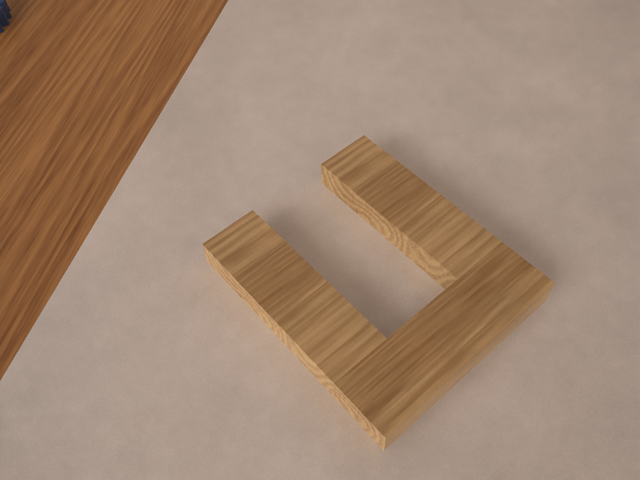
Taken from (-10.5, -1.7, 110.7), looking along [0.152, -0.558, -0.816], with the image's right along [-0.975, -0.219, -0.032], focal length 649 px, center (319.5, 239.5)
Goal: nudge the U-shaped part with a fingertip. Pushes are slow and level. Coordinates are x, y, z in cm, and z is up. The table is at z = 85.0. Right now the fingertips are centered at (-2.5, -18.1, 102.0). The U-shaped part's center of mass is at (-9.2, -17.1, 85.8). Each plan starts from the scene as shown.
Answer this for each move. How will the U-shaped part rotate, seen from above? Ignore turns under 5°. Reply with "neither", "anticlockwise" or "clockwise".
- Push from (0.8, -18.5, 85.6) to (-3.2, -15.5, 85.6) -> anticlockwise
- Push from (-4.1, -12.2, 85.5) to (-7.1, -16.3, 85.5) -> clockwise
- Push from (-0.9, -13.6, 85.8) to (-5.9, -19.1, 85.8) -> clockwise
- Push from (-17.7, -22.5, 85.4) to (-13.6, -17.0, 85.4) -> clockwise
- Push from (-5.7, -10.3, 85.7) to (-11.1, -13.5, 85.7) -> anticlockwise
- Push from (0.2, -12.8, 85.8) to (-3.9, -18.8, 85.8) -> clockwise
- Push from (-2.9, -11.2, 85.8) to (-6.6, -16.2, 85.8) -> clockwise
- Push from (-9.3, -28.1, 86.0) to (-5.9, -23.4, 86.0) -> anticlockwise
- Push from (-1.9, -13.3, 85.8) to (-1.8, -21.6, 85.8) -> clockwise
